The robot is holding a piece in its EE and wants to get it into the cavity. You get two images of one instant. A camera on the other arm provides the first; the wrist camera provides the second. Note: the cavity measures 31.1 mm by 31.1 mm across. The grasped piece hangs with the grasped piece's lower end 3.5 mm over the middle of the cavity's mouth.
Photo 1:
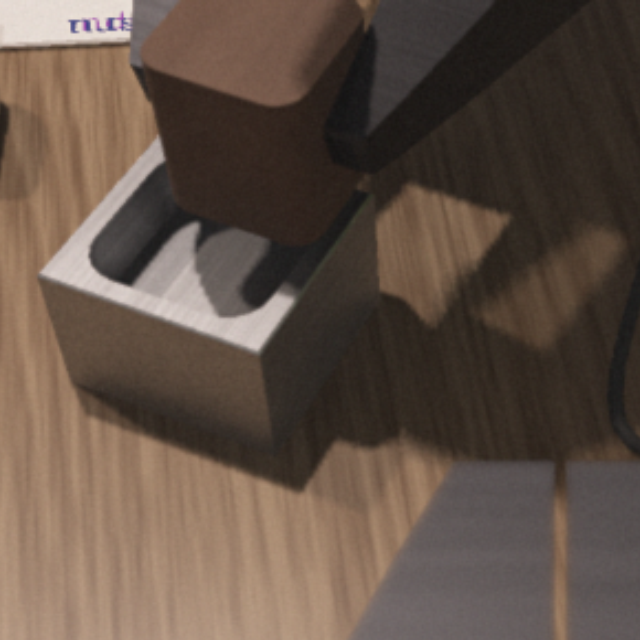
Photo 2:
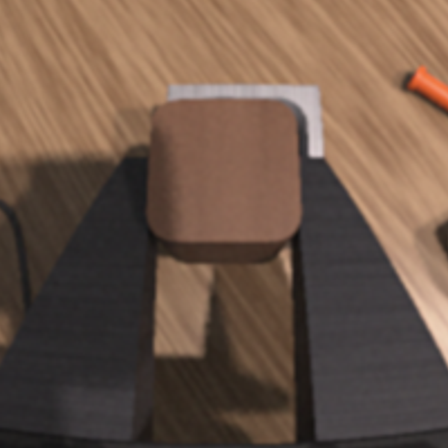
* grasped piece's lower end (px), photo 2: [224, 206]
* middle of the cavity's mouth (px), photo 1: [210, 232]
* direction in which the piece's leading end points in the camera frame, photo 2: [0.00, 0.30, 0.95]
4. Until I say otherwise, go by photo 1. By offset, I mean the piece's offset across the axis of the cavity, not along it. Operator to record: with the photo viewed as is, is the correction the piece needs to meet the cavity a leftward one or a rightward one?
Leftward
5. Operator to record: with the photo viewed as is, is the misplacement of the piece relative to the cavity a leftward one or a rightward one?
Rightward
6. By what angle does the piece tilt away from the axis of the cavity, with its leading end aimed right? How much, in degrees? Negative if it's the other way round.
1.1
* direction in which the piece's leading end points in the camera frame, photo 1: [-0.04, 0.55, 0.83]
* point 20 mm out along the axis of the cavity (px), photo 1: [191, 132]
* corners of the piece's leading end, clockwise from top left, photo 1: [242, 100], [384, 146], [310, 254], [161, 203]
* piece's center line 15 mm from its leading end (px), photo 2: [224, 187]
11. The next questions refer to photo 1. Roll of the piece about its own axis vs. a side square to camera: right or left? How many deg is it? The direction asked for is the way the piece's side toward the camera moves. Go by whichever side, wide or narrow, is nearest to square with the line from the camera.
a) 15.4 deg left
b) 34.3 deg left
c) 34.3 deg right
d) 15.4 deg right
b
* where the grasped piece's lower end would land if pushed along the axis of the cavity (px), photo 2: [224, 209]
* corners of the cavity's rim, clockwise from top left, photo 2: [181, 97], [306, 97], [312, 220], [178, 220]
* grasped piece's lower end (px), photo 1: [275, 174]
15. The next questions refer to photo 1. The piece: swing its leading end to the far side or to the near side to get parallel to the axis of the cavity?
near side
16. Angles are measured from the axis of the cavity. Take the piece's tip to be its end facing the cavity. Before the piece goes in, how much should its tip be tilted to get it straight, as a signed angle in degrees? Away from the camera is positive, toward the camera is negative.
-1.7°
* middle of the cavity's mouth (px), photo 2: [245, 156]
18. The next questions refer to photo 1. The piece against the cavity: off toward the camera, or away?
away
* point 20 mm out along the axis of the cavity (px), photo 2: [249, 125]
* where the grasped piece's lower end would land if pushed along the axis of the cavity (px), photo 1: [277, 191]
